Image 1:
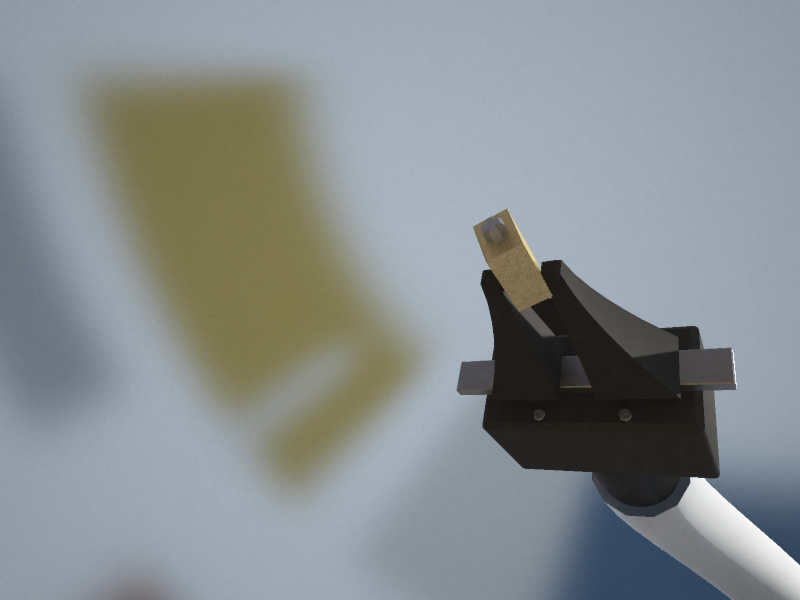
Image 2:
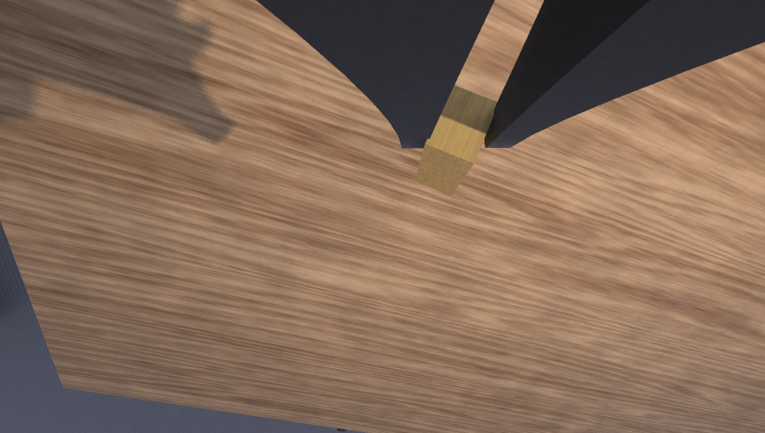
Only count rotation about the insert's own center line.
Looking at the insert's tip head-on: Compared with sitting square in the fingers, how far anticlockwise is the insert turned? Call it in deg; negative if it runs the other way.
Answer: 24
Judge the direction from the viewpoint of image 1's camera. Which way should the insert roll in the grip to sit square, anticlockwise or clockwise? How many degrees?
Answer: 24 deg clockwise
